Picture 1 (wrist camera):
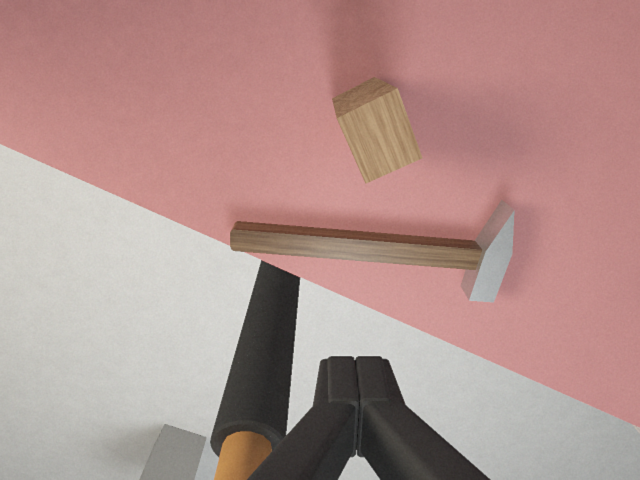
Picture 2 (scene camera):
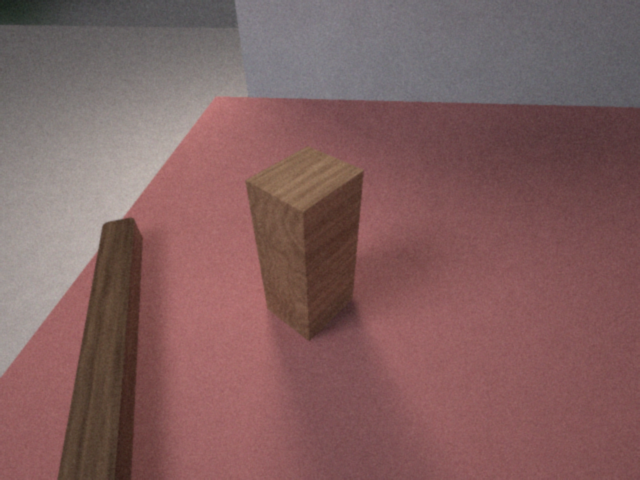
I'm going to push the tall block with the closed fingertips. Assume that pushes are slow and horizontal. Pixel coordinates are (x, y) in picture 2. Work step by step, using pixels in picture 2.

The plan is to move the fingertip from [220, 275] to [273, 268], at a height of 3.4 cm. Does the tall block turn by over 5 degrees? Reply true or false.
Center of mass: [308, 249]
The line of the push goes through the center of mass.
That leaves almost no lever to turn it.
Answer: false
